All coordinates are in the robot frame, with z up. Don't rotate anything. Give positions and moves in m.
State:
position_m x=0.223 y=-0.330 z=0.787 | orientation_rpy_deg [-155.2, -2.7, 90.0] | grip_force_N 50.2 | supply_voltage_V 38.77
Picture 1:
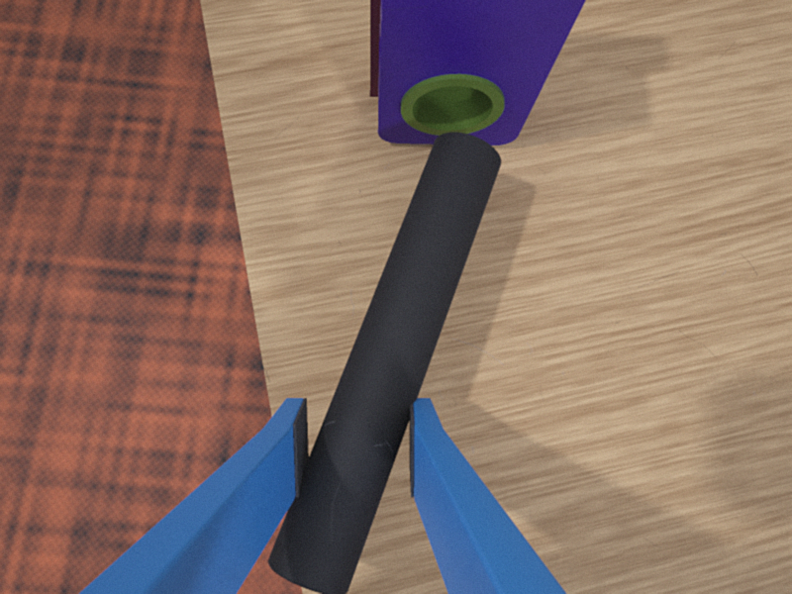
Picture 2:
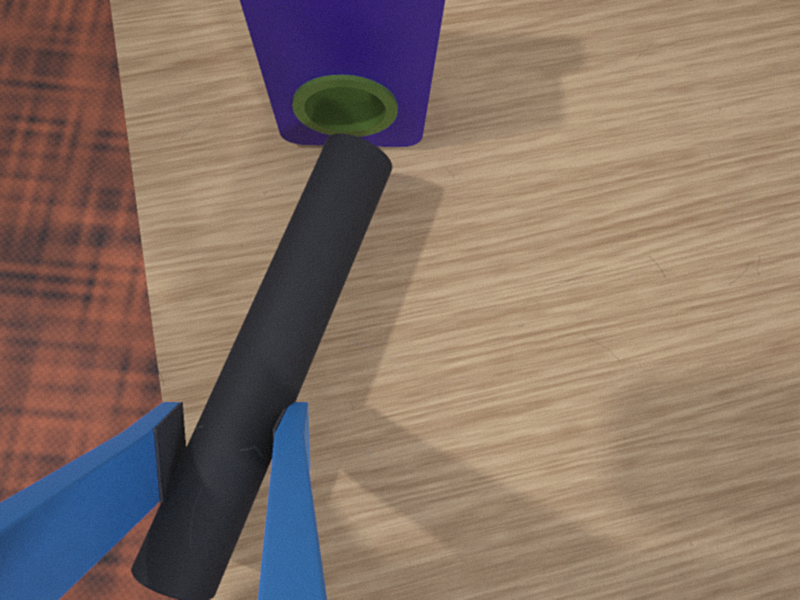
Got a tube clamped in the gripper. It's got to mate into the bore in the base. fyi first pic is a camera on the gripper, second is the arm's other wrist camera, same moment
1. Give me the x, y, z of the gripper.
x=0.223 y=-0.330 z=0.787
